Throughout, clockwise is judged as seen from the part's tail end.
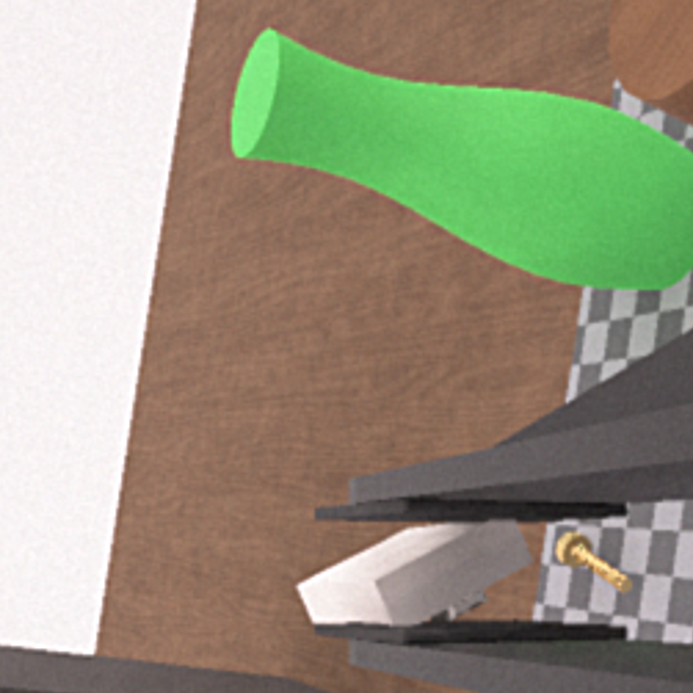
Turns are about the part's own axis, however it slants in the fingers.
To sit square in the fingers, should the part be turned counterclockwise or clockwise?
Clockwise
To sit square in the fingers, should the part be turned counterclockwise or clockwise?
Clockwise
